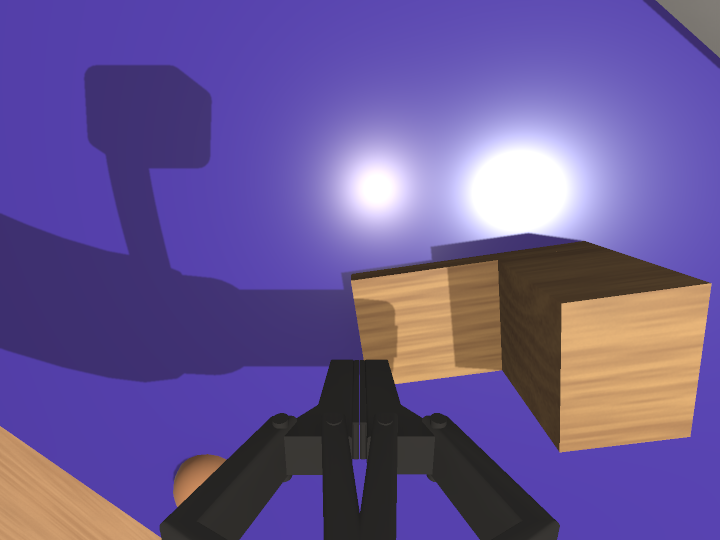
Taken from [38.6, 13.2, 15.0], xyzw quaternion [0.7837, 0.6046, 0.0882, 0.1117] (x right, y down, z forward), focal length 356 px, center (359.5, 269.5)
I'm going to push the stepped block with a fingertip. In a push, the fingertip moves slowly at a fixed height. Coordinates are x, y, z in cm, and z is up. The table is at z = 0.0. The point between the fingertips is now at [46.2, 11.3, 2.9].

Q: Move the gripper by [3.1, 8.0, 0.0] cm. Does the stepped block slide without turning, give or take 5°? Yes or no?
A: No

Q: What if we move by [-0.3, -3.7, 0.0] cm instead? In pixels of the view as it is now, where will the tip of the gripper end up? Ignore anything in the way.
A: [266, 389]
